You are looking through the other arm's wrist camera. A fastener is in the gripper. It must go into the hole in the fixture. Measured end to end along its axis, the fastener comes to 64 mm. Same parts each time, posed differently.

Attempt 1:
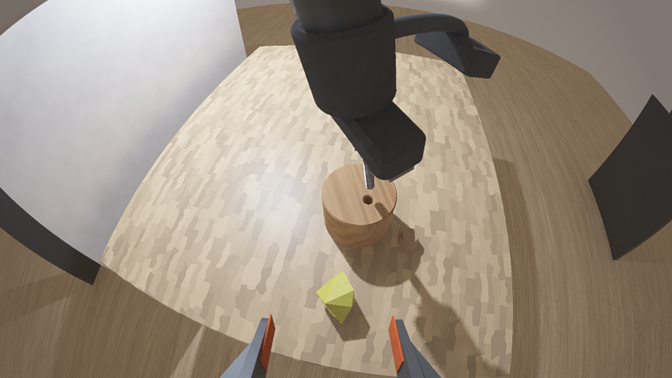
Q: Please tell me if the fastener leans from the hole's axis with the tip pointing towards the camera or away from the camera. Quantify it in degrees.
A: 3 degrees away
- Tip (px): (370, 186)
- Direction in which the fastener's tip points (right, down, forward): [0.16, 0.55, 0.82]

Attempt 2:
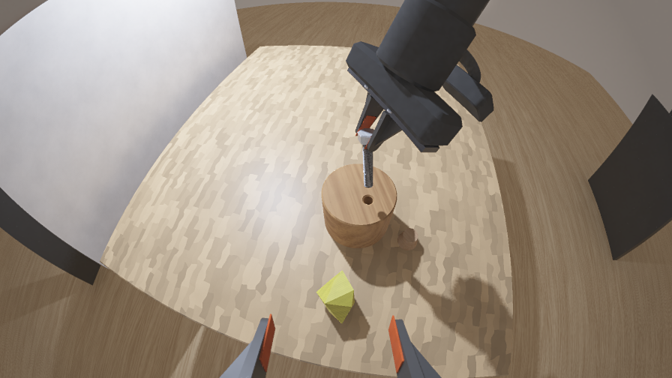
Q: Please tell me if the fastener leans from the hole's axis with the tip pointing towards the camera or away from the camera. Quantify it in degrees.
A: 10 degrees towards
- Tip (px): (368, 185)
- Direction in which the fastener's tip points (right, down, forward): [0.10, 0.73, 0.68]

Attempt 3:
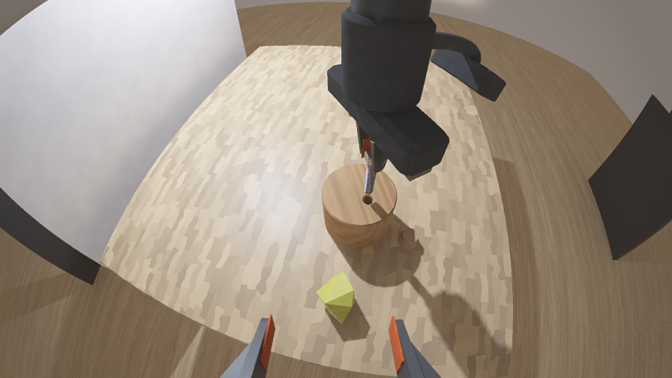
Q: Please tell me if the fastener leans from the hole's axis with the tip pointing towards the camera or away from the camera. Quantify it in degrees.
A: 3 degrees away
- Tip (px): (368, 191)
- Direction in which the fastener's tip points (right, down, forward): [0.02, 0.53, 0.85]

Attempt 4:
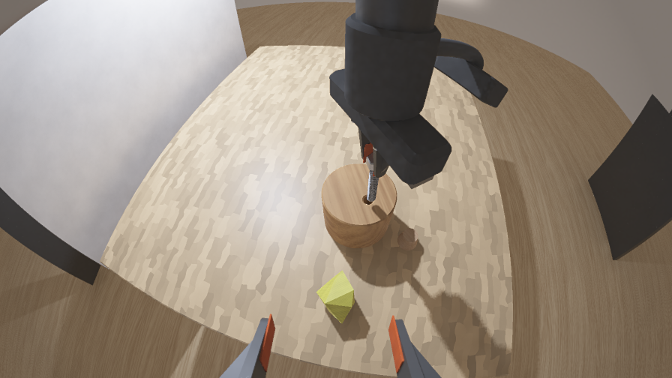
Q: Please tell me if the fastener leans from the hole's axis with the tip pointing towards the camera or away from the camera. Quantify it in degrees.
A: 0 degrees
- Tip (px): (371, 198)
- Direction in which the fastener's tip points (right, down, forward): [0.05, 0.59, 0.81]

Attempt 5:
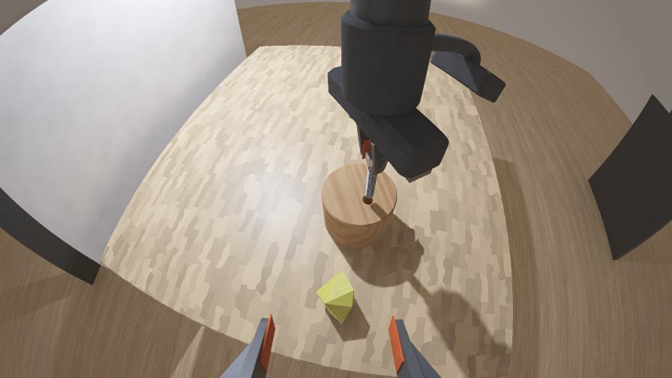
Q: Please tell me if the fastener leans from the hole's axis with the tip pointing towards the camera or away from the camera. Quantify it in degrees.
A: 0 degrees
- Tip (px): (369, 194)
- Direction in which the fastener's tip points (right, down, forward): [0.02, 0.58, 0.81]

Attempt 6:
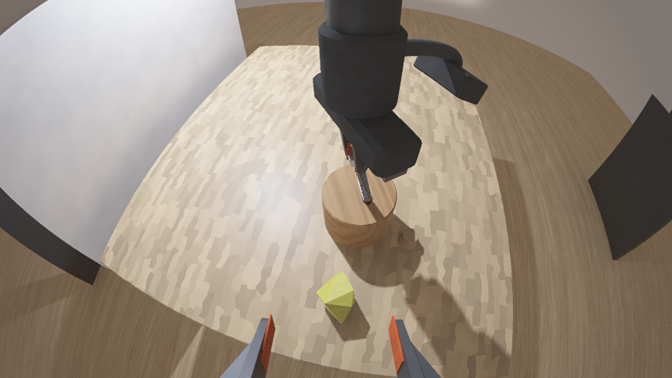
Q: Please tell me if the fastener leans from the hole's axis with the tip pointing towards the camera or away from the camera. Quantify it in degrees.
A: 5 degrees towards
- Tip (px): (367, 198)
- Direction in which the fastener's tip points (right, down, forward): [0.25, 0.66, 0.71]

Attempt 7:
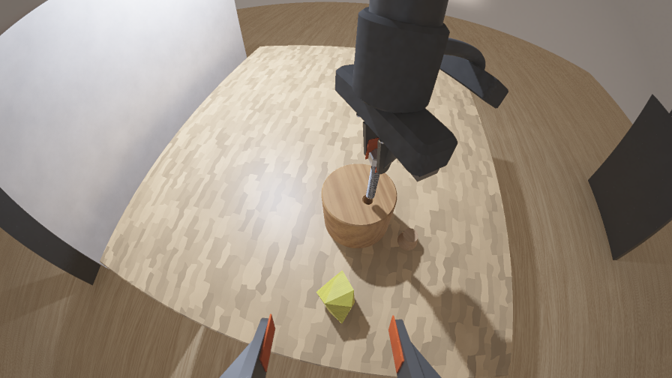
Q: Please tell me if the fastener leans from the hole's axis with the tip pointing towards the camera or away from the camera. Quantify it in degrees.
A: 1 degree towards
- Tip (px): (370, 195)
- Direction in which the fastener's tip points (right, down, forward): [-0.01, 0.60, 0.80]

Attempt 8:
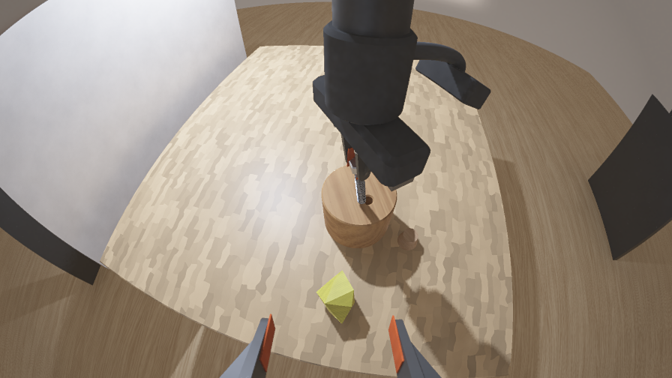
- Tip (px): (361, 200)
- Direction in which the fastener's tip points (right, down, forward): [0.13, 0.59, 0.80]
